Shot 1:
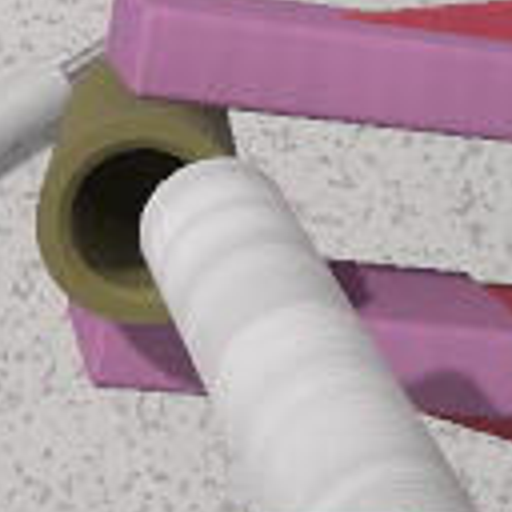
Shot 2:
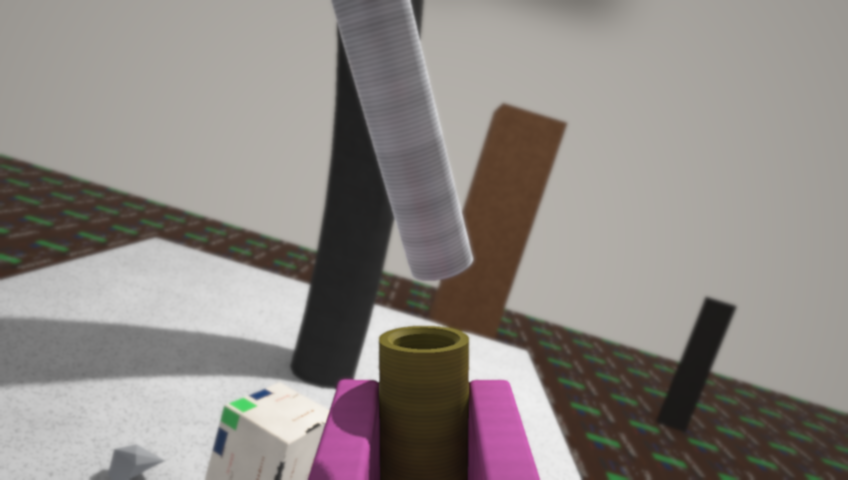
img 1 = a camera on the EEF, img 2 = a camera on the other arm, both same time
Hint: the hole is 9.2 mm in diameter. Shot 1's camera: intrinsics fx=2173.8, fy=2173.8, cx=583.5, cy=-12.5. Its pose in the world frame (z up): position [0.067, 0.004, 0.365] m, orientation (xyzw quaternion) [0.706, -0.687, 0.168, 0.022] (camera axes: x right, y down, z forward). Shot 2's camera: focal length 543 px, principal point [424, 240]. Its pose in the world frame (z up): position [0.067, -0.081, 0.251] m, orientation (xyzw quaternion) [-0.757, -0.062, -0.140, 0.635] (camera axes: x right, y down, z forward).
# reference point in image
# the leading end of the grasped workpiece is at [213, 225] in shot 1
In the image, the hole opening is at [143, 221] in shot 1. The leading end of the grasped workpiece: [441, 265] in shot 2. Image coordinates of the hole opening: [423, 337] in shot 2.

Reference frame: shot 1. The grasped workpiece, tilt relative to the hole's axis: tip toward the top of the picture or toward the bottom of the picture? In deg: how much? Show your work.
Tip at [213, 225]
20 mm back along its center line: [309, 403]
If it were straight, that would be at [223, 302]
The difference has a component of 111.9 px toward the bottom of the picture
At about 19.57 px/mm, that's 111.9 / 19.57 = 5.7 mm
Its tail end leans asin(5.7 / 20) = 17° that way, so its tip points toward the top of the picture
Answer: 17° up
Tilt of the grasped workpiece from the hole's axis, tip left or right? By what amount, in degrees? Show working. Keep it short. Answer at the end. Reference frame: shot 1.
Tip at [213, 225]
20 mm back along its center line: [309, 403]
If it were straight, that would be at [223, 302]
The difference has a component of 86.1 px right
At about 20.13 px/mm, that's 86.1 / 20.13 = 4.3 mm
Its tail end leans asin(4.3 / 20) = 12° that way, so its tip points left
Answer: 12° left
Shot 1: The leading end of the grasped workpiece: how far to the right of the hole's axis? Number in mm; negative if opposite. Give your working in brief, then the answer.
Tip at [213, 225], hole at [143, 221]
Gap along the axis ≈ 11.4 mm
Pushed straight in, it lands at [209, 191]
Its miss has a component of 66.5 px right
Scale that way ≈ 16.01 px/mm
Offset = 66.5 / 16.01 = 4.2 mm
Answer: 4.2
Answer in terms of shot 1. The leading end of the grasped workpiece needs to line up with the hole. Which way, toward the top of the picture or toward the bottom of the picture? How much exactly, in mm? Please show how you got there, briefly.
Tip at [213, 225], hole at [143, 221]
Gap along the axis ≈ 11.4 mm
Pushed straight in, it lands at [209, 191]
Its miss has a component of 27.6 px toward the top of the picture
Scale that way ≈ 15.54 px/mm
Offset = 27.6 / 15.54 = 1.8 mm
Answer: 1.8 mm down
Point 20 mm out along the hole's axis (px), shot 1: [140, 290]
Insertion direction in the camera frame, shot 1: [-0.19, -0.08, 0.98]
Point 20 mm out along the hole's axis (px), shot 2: [423, 200]
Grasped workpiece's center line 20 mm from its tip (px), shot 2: [403, 122]
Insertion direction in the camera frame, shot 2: [0.00, 0.99, 0.12]
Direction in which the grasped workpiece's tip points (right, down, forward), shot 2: [0.25, 0.90, 0.37]
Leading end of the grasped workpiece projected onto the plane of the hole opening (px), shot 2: [441, 346]
